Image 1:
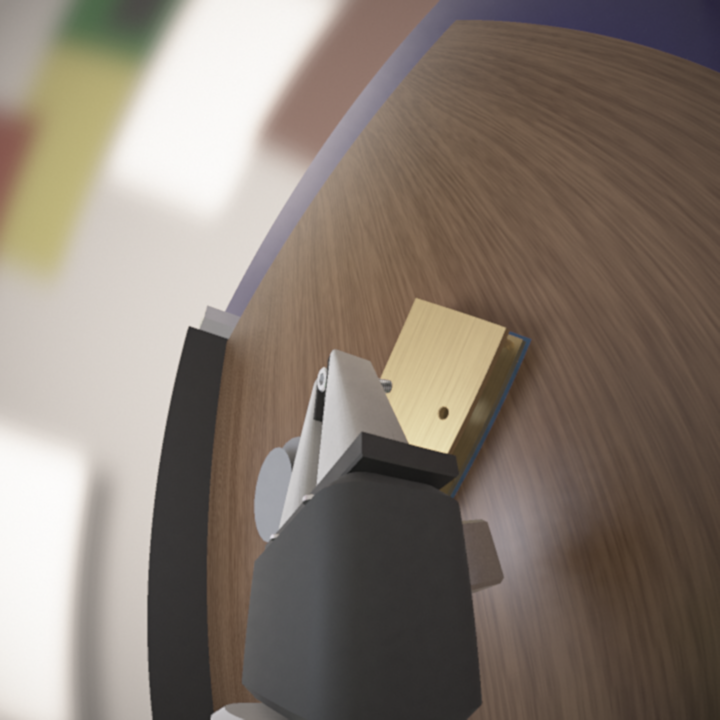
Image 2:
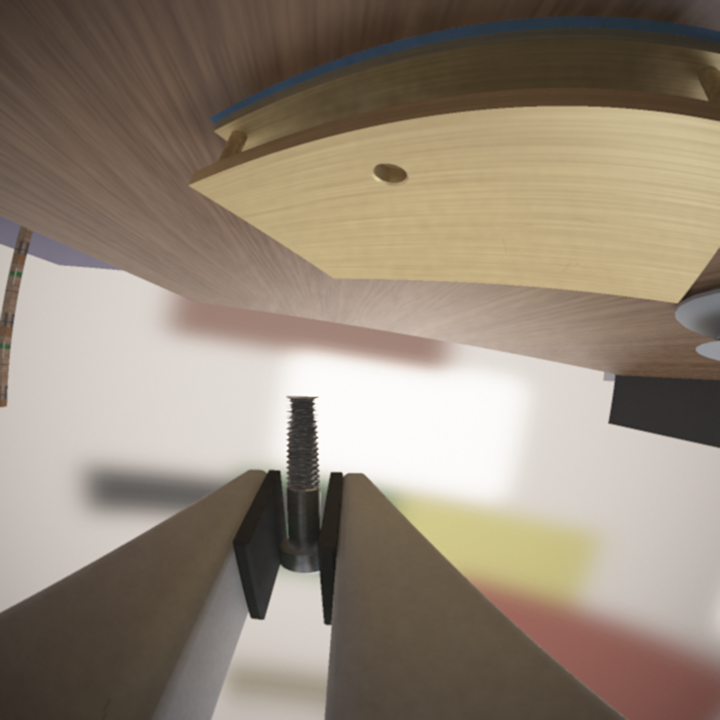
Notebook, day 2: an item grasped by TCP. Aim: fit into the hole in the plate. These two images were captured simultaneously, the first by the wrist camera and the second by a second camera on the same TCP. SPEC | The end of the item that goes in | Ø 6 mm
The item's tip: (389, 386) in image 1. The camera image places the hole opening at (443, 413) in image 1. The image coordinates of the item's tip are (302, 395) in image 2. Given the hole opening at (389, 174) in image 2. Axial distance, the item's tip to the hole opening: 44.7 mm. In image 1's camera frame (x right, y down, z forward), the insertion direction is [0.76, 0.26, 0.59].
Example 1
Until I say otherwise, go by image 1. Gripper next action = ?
Swing the item's back end 9° toward the top of the picture and 9° nearer to the camera, pivoting on its leading end. Shift the item 5.1 mm toward the bottom of the picture and 3.9 mm further from the camera. Then push it straight in.
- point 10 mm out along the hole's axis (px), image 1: (431, 409)
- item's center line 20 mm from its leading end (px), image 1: (346, 382)
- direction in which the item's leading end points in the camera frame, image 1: [0.87, 0.12, 0.47]
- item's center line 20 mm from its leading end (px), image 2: (303, 509)
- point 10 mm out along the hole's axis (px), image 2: (380, 217)
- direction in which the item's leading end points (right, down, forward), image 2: [0.00, -0.99, 0.10]
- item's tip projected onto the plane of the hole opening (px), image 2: (357, 171)
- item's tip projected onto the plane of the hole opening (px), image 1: (451, 404)
